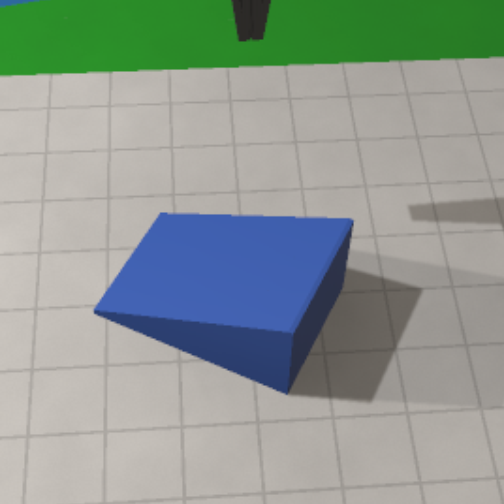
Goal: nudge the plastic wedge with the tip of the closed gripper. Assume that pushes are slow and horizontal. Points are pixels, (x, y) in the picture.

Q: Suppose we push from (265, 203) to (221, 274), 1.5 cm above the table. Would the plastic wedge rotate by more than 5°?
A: Yes
